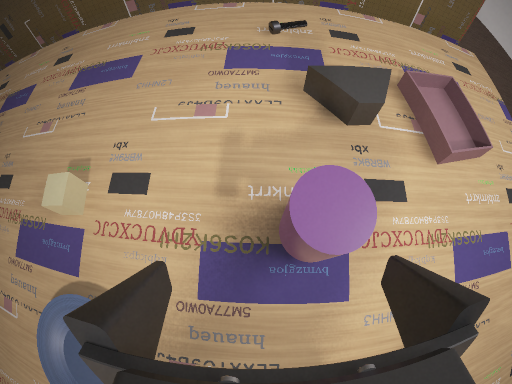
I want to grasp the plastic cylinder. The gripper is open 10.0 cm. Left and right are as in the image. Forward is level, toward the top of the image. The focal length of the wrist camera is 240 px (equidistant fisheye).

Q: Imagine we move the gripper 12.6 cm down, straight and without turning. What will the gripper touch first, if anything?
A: The table
